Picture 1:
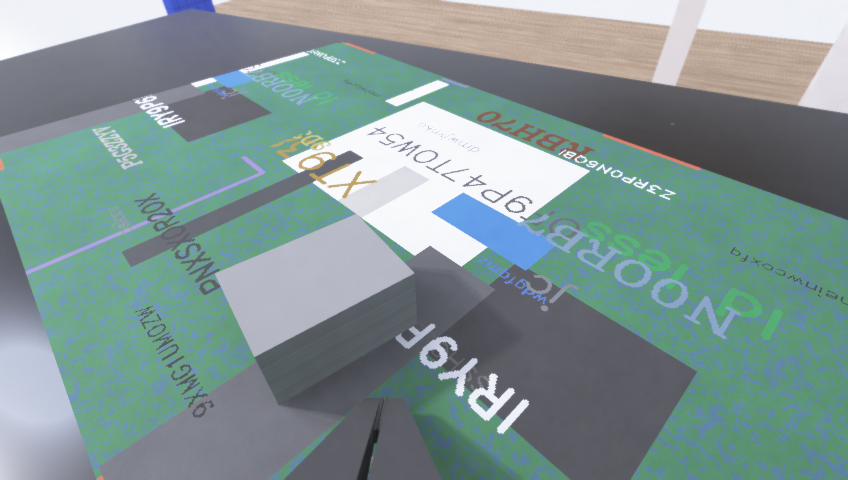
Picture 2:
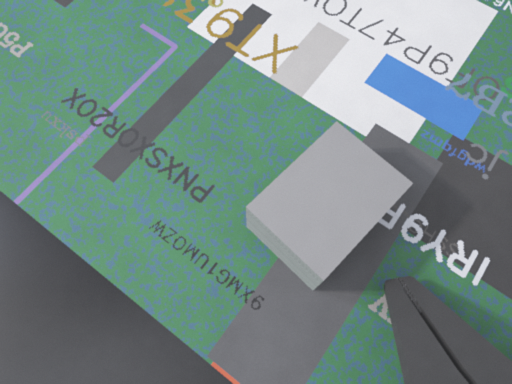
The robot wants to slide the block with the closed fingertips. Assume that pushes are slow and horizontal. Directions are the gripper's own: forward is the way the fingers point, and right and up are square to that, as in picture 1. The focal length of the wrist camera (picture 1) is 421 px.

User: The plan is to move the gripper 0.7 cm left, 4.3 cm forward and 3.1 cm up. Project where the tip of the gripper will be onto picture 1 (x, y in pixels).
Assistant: (377, 286)

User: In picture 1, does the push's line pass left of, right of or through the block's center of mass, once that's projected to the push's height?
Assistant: Right of it

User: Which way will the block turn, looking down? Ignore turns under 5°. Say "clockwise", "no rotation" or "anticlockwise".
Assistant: anticlockwise

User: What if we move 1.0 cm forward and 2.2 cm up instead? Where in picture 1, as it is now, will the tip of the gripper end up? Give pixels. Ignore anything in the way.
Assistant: (386, 331)
